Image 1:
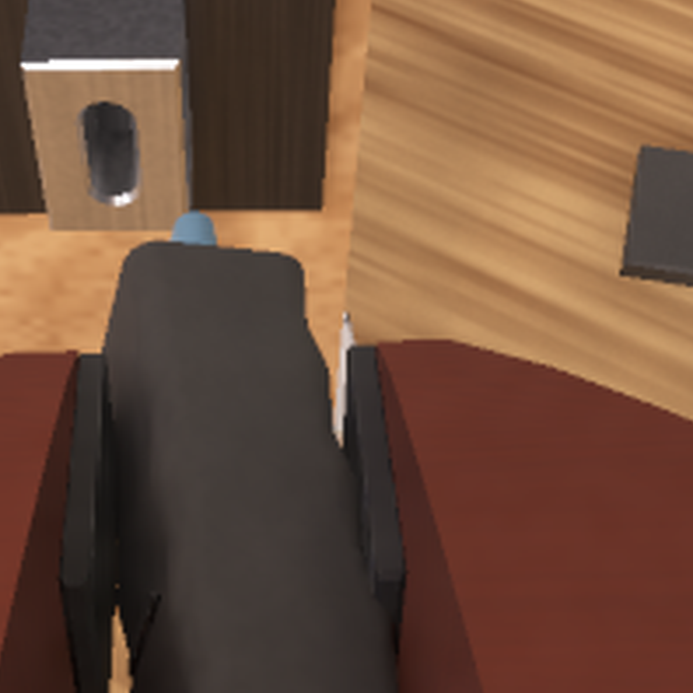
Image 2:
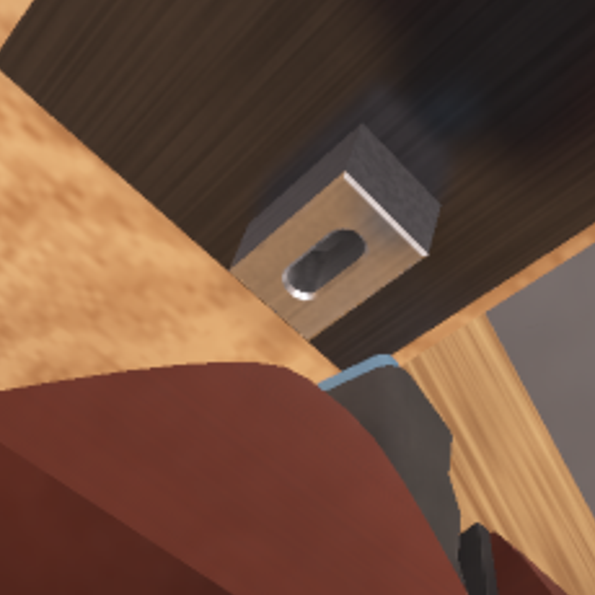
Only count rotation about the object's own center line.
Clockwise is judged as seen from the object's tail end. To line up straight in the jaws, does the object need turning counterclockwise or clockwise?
Counterclockwise
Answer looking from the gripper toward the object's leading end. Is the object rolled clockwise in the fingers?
Yes
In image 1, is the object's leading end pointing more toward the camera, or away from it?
Away
